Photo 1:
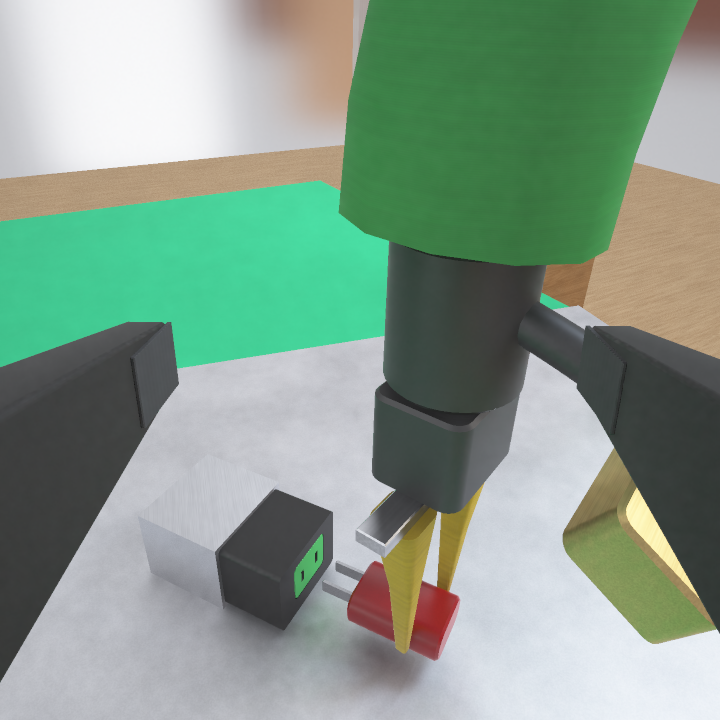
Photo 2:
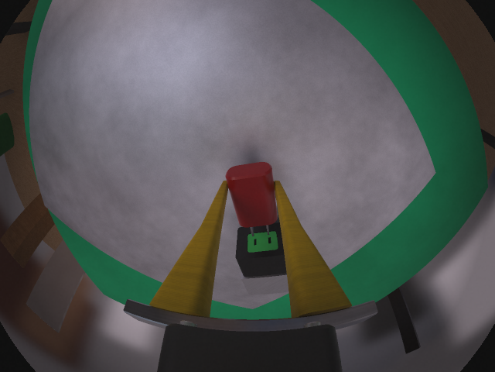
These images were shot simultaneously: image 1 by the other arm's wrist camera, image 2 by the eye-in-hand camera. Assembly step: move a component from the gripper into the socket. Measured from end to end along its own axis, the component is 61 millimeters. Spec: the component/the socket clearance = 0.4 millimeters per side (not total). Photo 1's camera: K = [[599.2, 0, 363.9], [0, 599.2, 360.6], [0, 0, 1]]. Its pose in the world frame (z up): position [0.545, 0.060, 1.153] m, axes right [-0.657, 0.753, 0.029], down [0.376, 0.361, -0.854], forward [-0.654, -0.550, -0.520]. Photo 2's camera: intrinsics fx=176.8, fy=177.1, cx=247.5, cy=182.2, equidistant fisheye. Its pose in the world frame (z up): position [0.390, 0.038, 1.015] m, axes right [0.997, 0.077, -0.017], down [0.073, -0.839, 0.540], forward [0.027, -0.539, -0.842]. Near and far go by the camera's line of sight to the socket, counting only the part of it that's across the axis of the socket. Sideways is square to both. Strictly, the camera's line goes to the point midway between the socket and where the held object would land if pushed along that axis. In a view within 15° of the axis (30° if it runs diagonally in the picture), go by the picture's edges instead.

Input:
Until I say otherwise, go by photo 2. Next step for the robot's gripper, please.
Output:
It's lined up and straight, so guide it straight in.
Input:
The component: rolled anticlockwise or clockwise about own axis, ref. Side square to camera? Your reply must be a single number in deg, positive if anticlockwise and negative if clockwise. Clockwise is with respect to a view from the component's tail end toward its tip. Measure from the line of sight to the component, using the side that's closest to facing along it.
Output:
-6.2
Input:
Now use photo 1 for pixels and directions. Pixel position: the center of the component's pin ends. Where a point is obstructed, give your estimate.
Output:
(329, 574)
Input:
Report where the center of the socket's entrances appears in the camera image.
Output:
(309, 565)
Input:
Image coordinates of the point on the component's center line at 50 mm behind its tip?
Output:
(427, 618)
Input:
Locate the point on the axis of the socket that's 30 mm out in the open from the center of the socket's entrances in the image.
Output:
(364, 590)
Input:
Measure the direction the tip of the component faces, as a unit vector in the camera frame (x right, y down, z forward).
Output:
[-0.89, -0.26, 0.37]
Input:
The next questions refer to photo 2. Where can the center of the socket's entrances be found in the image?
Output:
(262, 241)
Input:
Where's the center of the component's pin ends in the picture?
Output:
(260, 233)
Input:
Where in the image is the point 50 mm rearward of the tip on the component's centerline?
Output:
(250, 183)
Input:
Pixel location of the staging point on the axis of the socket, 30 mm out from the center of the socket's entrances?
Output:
(257, 217)
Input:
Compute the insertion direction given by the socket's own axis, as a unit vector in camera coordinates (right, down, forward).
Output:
[0.17, 0.83, 0.53]
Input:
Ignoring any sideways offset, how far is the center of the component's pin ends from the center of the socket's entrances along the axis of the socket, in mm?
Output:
11.1 mm
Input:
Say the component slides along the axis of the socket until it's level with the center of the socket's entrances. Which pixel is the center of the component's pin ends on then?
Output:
(262, 241)
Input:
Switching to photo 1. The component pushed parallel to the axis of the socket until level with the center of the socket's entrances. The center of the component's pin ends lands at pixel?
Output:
(309, 565)
